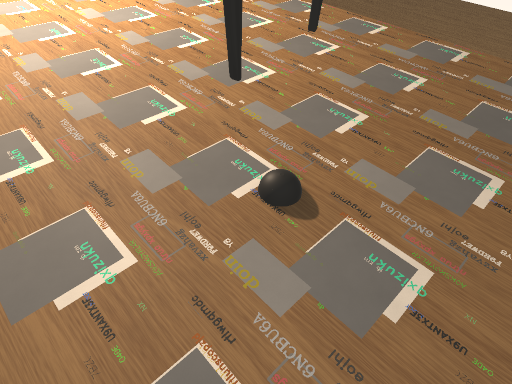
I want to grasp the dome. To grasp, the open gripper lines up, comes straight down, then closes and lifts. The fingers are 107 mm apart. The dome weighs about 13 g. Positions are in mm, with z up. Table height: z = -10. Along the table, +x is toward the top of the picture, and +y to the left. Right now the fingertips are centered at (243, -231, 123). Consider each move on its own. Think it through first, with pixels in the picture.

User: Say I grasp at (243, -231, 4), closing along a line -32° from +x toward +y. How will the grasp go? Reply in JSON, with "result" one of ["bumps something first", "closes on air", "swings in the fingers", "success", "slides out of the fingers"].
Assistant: Open fingertips: (236, 208) and (293, 148)
Their height above the table: 14 mm
Way in: clear.
The fingers overlap it by 5 mm from their tips.
They meet a corner or a slope.
That's too steep for friction to hold.
Answer: {"result": "slides out of the fingers"}

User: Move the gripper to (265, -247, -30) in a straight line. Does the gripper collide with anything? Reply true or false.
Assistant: Path of the gripper's tip: (279, 51) to (280, 185)
Height above the table: 133 mm to -20 mm
After 136 mm, a finger hits the table at (303, 146).
Answer: true

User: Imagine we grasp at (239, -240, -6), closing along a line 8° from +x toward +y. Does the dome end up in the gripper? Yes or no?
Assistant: Open fingertips: (268, 152) and (287, 227)
Their height above the table: 4 mm
Way in: clear.
The fingers overlap it by 17 mm from their tips.
Width at the pads: 41 mm
Once gripped, the pads press on it about 15° from head-on.
Weight: about 13 g
Center of mass: (280, 184), 3 mm horizontally from the middle of where it's gripped
The pads can hold that.
Answer: Yes

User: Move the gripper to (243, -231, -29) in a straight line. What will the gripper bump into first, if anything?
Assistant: Path of the gripper's tip: (279, 51) to (266, 199)
Height above the table: 133 mm to -19 mm
After 133 mm, a finger hits the table at (292, 156).
Answer: The table
